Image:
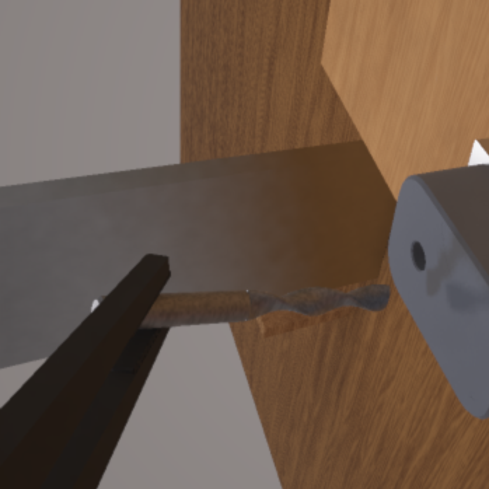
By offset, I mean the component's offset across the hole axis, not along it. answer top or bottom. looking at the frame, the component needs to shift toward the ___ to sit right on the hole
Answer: top
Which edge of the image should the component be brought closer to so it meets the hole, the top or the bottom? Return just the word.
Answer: top
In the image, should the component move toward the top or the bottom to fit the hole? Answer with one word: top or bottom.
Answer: top
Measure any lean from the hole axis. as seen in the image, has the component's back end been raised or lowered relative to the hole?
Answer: it's been raised.
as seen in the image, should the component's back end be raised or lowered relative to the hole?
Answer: it should be lowered.
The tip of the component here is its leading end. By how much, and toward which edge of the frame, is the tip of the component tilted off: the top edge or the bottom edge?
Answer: 10° toward the bottom edge
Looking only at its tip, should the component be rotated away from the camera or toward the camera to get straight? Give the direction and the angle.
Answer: Toward the camera, 13°
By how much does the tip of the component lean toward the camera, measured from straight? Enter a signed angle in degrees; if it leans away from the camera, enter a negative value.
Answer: -13°
